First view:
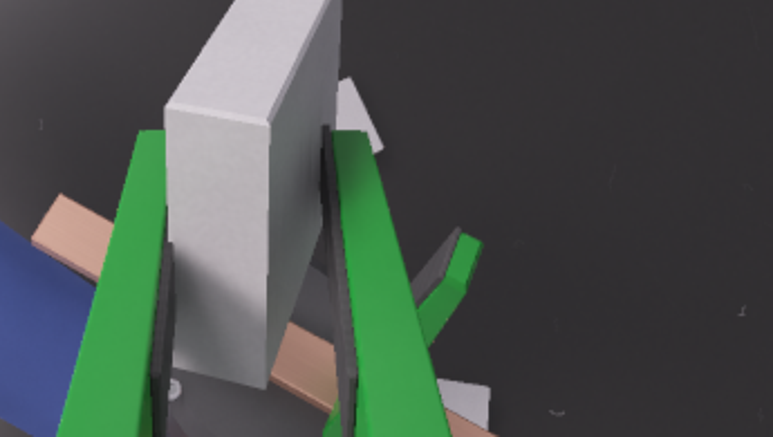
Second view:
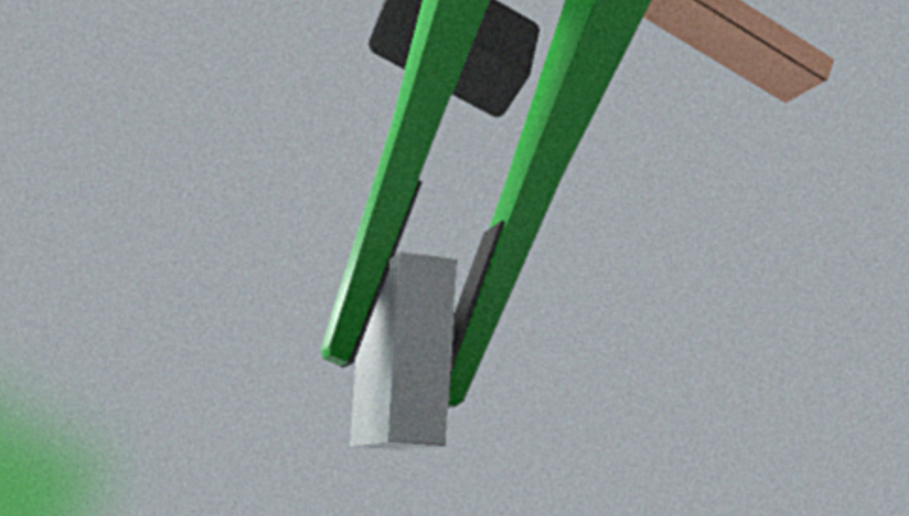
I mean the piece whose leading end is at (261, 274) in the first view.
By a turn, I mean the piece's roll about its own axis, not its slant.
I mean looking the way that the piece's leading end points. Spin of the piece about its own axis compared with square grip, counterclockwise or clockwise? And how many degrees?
clockwise, 17 degrees
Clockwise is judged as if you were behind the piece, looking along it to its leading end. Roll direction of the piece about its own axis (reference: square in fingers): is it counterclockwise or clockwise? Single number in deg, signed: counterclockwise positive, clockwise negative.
-17
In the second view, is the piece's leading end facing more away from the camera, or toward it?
toward
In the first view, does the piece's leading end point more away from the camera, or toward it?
away
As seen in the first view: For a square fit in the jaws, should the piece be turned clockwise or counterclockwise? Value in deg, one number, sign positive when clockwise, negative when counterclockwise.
-17
